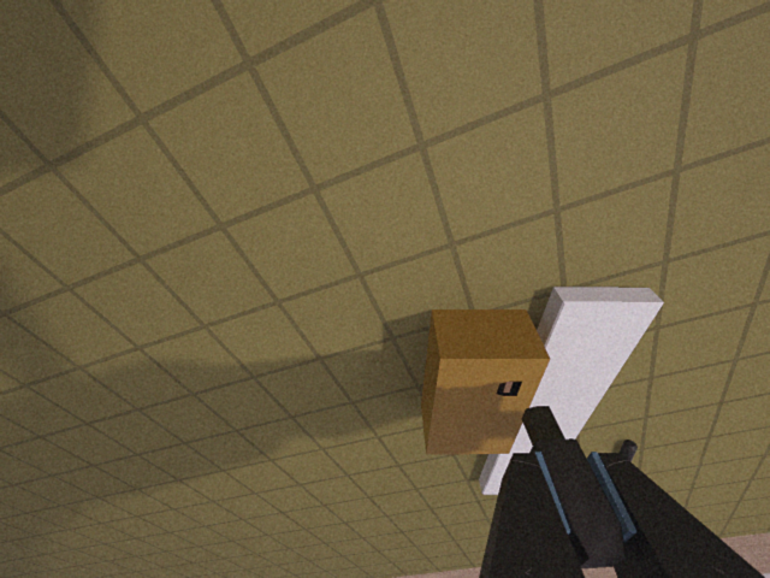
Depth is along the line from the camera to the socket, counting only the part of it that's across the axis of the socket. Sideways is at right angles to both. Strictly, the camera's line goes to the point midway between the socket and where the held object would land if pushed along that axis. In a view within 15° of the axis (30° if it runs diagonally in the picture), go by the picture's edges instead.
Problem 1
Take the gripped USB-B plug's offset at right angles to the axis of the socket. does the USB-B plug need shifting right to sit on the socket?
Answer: no
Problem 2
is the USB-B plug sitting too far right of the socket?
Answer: yes
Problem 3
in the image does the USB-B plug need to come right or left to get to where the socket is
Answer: left
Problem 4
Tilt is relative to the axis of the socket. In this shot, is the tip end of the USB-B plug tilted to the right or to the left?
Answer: It's tilted to the left.
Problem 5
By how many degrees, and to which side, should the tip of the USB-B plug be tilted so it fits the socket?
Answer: 3° to the right
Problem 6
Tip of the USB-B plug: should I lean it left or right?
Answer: Right.
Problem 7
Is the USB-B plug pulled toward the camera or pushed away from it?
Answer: pulled
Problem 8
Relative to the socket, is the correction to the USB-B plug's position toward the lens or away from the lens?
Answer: Away from the lens
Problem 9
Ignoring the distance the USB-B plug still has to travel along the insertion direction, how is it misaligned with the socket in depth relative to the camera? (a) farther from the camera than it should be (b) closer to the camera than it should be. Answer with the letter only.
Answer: b
